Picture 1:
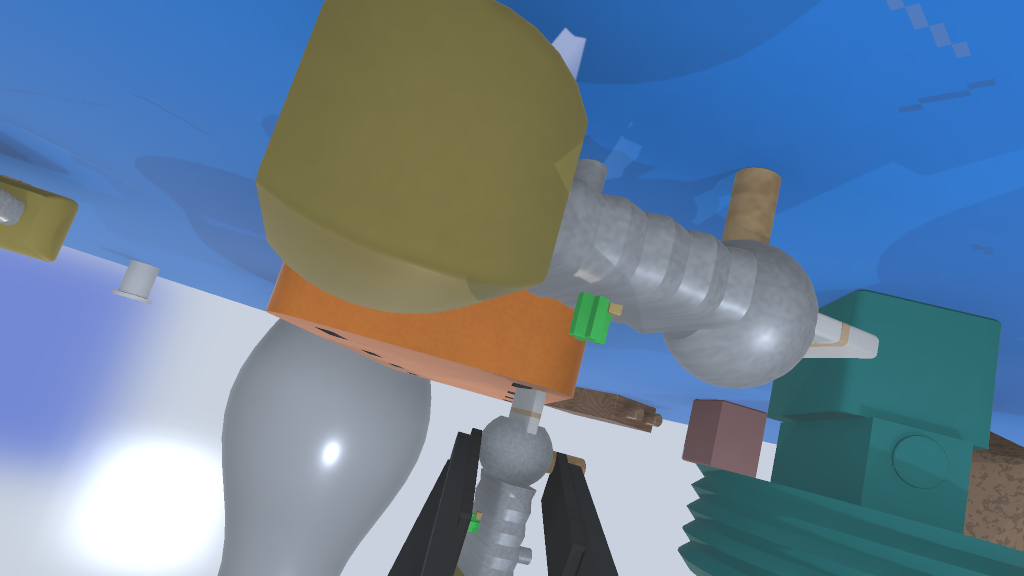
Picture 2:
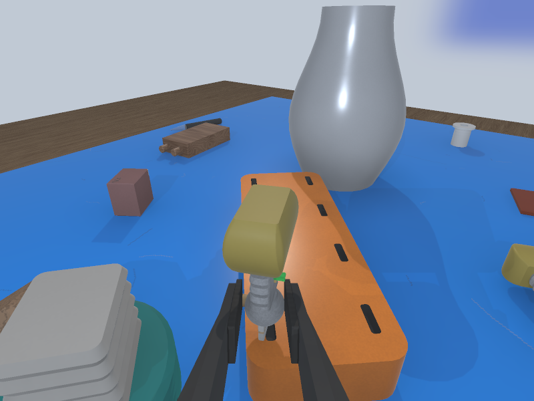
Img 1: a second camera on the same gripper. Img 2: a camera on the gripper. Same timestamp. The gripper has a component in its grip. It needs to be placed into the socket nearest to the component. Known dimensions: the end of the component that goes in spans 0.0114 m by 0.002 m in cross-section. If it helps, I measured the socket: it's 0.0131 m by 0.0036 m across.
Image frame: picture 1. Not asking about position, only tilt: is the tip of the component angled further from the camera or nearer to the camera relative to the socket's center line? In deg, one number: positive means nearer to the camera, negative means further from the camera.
0
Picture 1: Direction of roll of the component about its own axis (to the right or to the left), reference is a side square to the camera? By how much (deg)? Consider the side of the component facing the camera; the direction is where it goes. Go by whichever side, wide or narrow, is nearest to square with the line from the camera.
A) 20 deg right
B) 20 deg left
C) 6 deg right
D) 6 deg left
A
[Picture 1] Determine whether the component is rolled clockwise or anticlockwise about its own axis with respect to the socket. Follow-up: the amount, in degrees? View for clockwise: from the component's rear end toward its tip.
Clockwise, 17 deg
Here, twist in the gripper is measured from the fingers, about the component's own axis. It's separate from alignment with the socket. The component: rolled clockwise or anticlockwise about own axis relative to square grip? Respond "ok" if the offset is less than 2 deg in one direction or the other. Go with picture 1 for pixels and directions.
Clockwise
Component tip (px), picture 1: (531, 390)
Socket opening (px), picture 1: (521, 386)
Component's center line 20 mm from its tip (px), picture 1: (501, 502)
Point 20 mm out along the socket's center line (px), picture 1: (491, 497)
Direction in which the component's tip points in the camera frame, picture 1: [0.27, -0.94, 0.20]
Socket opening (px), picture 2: (269, 324)
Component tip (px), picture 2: (264, 327)
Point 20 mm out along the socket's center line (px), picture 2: (269, 281)
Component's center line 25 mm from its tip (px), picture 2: (264, 272)
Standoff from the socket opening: 0.1 mm
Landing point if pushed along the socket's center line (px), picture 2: (264, 327)
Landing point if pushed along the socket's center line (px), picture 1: (531, 389)
